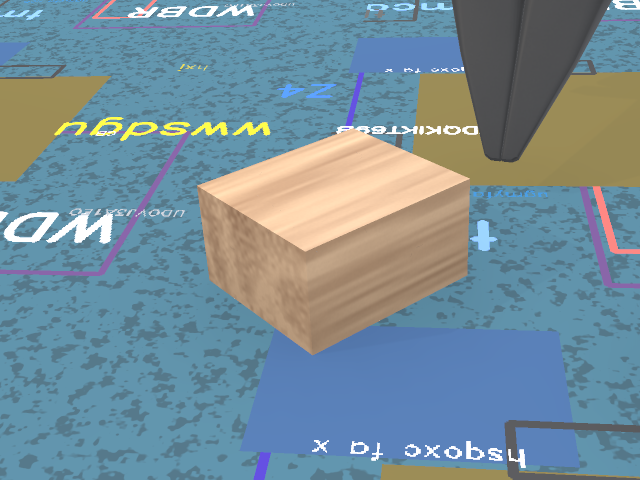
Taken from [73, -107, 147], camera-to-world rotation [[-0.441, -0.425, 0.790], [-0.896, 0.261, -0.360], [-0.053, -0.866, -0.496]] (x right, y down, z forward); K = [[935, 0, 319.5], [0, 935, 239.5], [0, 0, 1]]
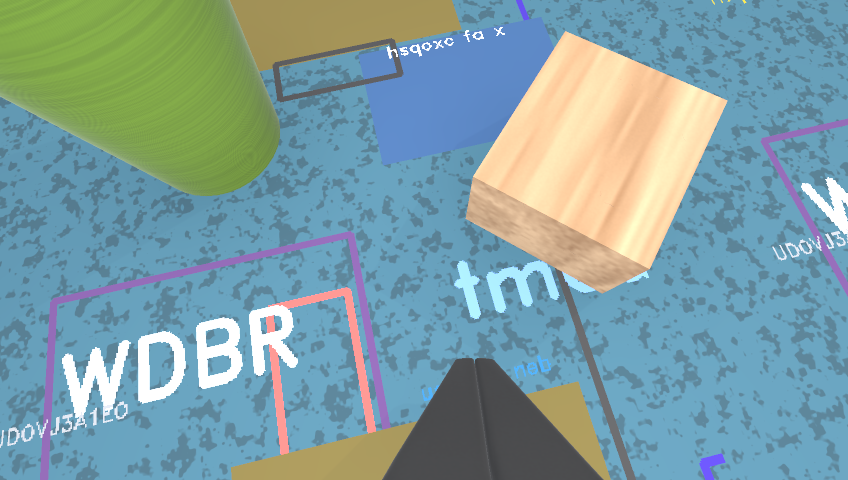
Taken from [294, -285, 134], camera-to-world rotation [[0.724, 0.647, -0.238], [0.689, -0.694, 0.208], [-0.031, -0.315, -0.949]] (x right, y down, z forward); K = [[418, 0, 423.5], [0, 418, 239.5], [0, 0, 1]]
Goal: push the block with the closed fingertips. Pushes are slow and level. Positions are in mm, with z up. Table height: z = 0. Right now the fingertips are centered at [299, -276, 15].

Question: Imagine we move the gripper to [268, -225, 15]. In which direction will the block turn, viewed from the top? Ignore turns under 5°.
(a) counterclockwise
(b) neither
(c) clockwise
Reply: c

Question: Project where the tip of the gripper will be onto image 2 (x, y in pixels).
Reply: [508, 170]

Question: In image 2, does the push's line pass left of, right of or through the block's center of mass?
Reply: Left of it
